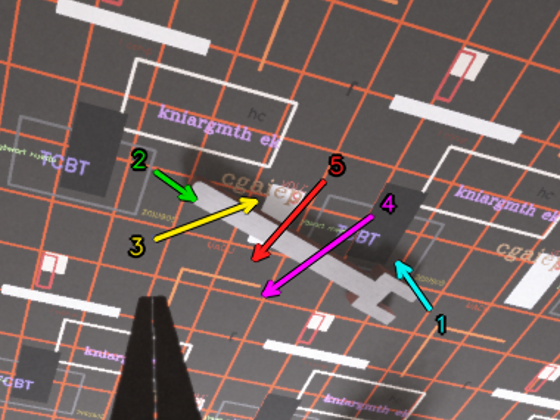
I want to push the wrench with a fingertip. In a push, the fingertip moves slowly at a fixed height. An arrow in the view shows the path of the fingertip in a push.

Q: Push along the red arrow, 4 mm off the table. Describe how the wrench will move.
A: It slides, and turns counterclockwise by about 20° (seen from above).
